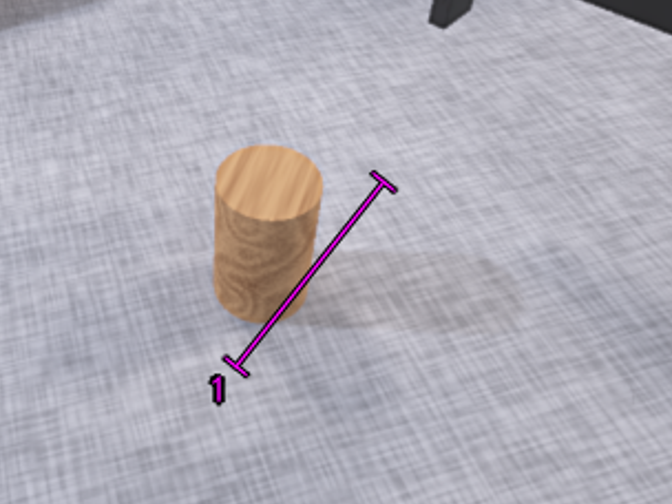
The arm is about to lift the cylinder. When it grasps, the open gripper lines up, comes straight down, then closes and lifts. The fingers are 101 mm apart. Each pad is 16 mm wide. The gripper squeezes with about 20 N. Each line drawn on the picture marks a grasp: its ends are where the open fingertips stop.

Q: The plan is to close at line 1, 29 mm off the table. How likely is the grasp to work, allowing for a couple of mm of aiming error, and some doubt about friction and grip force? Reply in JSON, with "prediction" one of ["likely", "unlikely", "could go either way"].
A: {"prediction": "unlikely"}
